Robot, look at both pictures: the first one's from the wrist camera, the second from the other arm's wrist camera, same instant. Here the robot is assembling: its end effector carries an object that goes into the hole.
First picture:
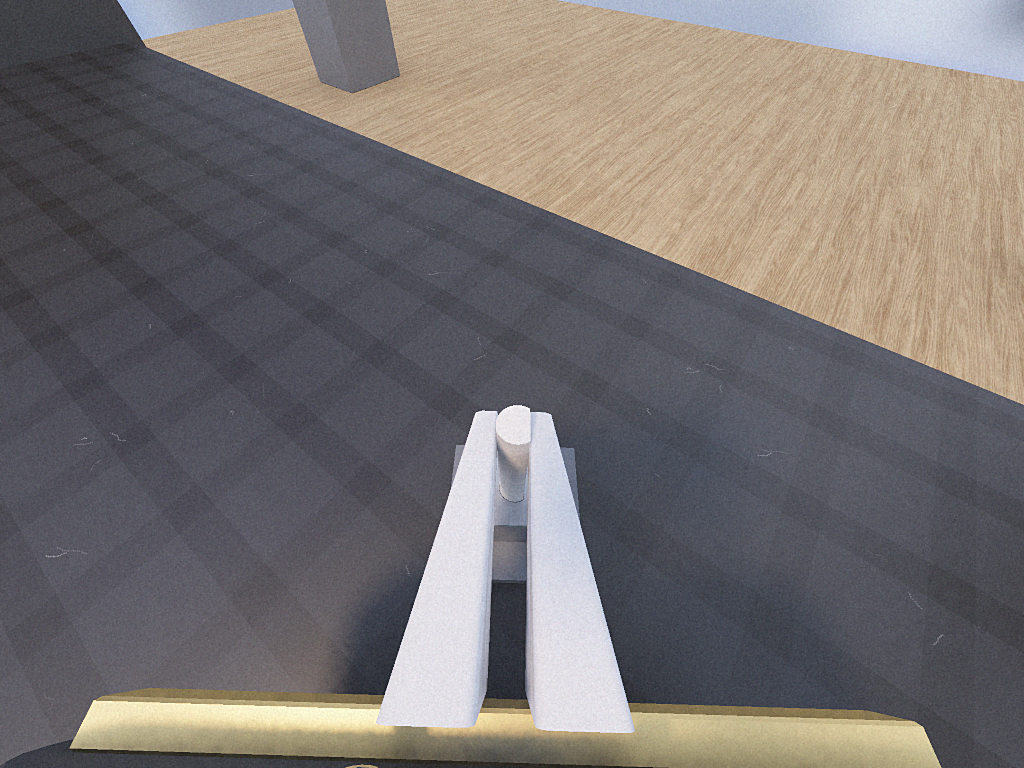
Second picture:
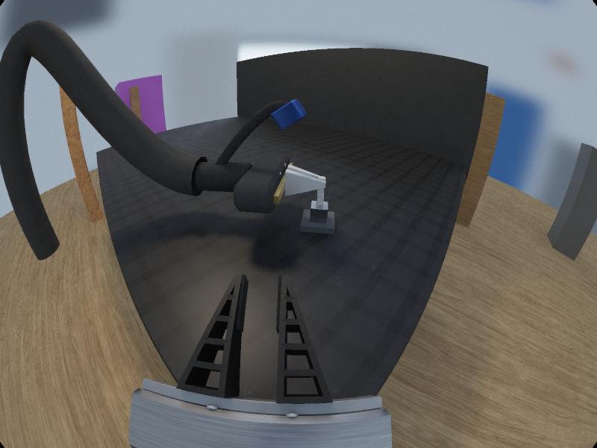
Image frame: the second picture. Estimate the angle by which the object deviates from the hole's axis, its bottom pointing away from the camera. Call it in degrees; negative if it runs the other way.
0
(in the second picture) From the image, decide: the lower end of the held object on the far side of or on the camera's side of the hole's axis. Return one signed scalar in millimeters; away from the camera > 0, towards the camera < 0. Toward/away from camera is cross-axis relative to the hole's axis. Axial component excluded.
0.0
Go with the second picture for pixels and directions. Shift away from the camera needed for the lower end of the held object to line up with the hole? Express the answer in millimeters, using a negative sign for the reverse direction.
0.0
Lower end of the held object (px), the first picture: (514, 486)
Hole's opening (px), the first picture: (514, 486)
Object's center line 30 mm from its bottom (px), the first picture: (516, 444)
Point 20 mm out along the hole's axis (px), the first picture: (516, 461)
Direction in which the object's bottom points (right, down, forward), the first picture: [-0.01, 0.56, 0.83]
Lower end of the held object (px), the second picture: (319, 204)
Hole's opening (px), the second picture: (319, 204)
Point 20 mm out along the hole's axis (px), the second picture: (320, 191)
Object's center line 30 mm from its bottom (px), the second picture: (321, 184)
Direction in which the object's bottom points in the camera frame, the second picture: [-0.04, 0.84, 0.54]
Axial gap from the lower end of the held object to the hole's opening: 0.2 mm
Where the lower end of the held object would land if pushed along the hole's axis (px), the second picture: (319, 204)
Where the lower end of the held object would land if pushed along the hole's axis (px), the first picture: (514, 486)
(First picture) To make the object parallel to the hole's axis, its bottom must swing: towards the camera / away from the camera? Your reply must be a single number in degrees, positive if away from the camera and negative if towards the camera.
0
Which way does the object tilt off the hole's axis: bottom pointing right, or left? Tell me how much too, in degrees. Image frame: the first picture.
0°
